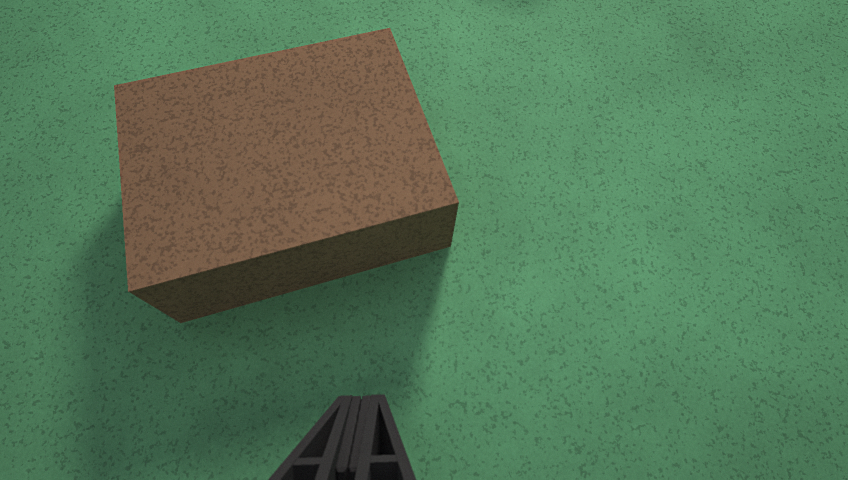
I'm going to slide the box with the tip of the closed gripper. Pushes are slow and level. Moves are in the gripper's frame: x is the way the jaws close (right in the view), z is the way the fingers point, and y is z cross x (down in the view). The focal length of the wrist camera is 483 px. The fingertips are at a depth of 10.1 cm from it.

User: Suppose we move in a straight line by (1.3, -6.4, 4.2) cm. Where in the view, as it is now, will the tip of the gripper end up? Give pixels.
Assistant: (415, 135)

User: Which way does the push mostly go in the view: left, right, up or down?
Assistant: up

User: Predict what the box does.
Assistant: It slides, and turns counterclockwise by about 45° (seen from above).
